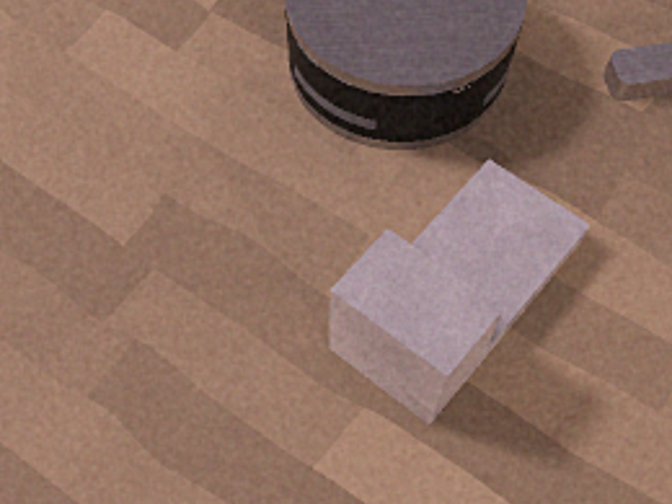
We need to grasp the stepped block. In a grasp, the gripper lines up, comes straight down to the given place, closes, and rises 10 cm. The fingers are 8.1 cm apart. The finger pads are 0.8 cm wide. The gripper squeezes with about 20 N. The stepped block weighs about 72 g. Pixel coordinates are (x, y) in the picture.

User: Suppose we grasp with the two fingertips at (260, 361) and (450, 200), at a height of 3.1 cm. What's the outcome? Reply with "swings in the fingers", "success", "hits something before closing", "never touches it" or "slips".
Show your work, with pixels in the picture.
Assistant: Way in: clear.
The fingers overlap it by 1.2 cm from their tips.
Width at the pads: 2.6 cm
Once gripped, the pads press on it head-on.
Weight: about 72 g
Center of mass: (440, 300), 2.6 cm horizontally from the middle of where it's gripped
The pads can hold that.
Answer: success
